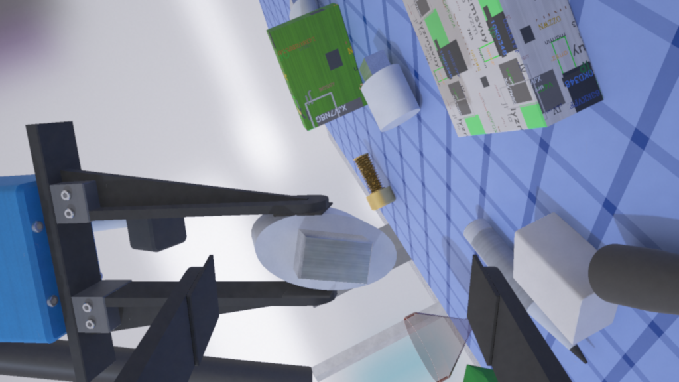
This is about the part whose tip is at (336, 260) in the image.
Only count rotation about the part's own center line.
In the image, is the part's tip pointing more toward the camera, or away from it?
Toward
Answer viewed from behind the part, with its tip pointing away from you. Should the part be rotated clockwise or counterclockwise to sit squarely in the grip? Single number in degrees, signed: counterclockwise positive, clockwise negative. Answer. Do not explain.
-14
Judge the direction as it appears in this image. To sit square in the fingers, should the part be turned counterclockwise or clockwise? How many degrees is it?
14° counterclockwise
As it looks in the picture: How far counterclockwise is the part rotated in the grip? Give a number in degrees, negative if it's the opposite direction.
-14
